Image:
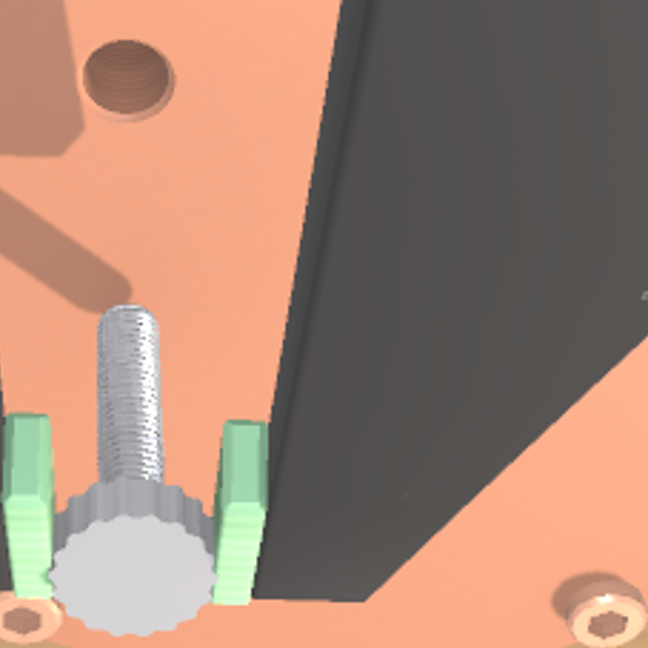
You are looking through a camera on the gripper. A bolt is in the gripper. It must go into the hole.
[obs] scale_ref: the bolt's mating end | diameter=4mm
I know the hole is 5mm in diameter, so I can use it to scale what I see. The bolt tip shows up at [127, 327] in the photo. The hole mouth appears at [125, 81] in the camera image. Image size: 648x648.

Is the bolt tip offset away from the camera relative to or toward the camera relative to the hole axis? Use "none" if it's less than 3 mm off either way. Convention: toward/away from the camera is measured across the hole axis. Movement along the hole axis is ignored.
away
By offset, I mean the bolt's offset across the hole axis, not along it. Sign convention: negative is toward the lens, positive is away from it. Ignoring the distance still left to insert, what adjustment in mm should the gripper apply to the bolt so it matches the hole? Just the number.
-16.9
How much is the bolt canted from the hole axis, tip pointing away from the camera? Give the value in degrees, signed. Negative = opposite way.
4
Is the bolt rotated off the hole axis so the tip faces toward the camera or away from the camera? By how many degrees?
away, 4 deg
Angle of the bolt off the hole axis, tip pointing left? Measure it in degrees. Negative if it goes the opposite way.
1
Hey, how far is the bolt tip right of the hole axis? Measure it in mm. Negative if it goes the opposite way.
0.3
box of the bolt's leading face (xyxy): [96, 301, 159, 352]
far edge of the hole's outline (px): [125, 117]
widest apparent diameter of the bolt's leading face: 63 px
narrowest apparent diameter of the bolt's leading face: 51 px
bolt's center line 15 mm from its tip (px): [131, 487]
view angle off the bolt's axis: 38 deg
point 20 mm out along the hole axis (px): [122, 318]
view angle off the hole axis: 36 deg
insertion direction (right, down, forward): [0.00, -0.81, 0.59]
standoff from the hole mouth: 1.8 mm
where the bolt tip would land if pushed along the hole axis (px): [128, 308]
